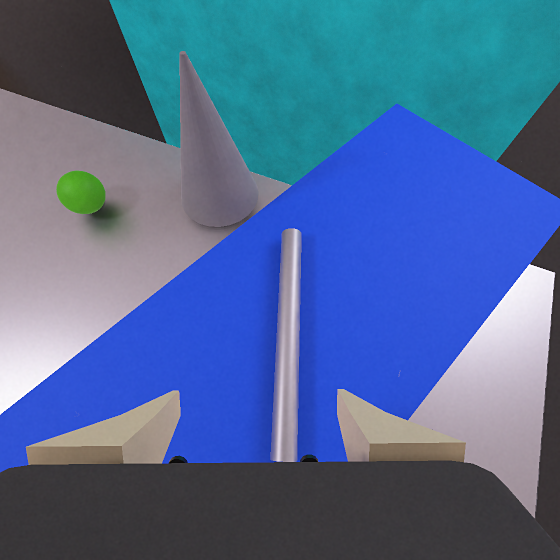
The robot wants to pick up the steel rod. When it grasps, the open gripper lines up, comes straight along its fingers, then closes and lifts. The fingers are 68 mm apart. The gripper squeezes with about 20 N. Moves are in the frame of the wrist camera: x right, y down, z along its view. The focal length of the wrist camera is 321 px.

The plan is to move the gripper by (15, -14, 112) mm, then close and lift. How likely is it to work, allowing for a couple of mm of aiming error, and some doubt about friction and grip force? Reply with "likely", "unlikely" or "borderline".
borderline

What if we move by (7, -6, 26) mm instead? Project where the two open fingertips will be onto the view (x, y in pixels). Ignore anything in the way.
(208, 371) and (341, 370)

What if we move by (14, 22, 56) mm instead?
(232, 404) and (344, 403)

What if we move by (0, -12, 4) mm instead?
(182, 372) and (335, 370)
